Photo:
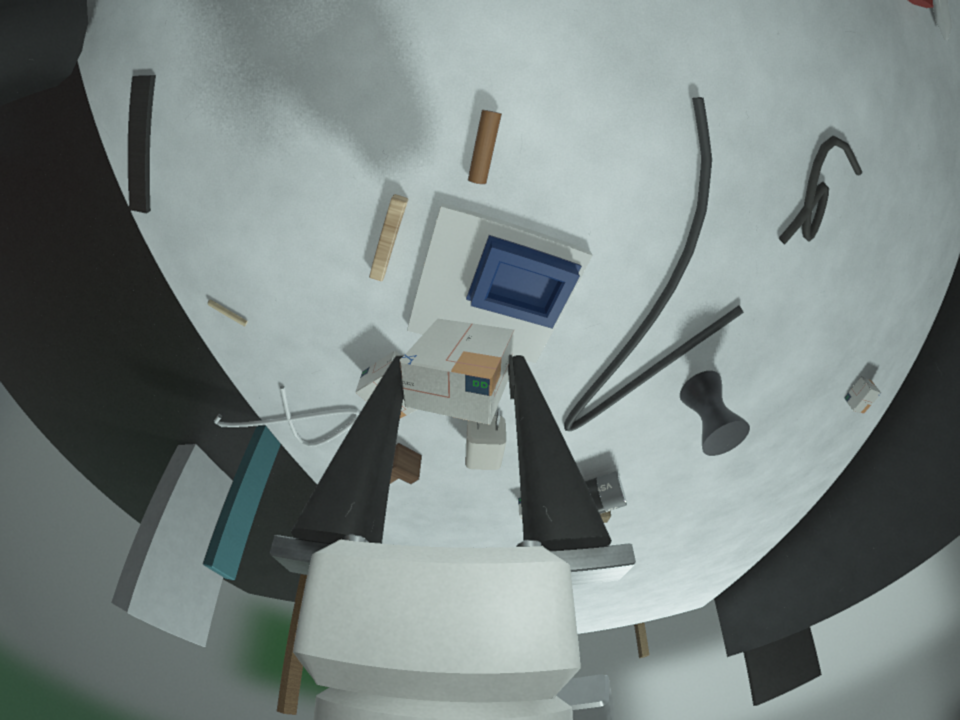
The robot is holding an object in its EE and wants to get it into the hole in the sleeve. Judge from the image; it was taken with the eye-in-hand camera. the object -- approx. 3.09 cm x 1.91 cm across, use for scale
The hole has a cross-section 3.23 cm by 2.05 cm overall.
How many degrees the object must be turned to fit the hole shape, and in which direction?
17.9° clockwise
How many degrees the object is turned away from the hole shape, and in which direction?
17.9° counterclockwise
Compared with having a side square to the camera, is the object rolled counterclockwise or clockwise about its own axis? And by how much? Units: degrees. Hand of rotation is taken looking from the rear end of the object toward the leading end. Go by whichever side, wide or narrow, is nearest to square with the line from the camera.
counterclockwise, 26.7 deg
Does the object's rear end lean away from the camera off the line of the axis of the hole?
no
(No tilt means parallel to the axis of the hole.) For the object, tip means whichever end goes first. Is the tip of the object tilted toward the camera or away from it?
away
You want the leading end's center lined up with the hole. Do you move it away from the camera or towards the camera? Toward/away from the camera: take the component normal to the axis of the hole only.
away
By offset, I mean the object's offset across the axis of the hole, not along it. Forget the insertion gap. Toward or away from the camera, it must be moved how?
Away from the camera
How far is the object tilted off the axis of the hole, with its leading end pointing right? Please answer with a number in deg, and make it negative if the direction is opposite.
14.8
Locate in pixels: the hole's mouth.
[524, 290]
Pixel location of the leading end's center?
[475, 344]
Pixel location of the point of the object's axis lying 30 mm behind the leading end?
[449, 386]
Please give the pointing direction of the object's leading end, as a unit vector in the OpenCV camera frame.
[0.27, -0.49, 0.83]
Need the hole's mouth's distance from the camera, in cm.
19.0 cm
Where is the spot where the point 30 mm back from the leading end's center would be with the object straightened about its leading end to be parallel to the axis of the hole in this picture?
[474, 399]
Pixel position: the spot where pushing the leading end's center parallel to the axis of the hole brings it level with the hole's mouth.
[476, 289]
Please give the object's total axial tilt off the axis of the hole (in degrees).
18.7 deg
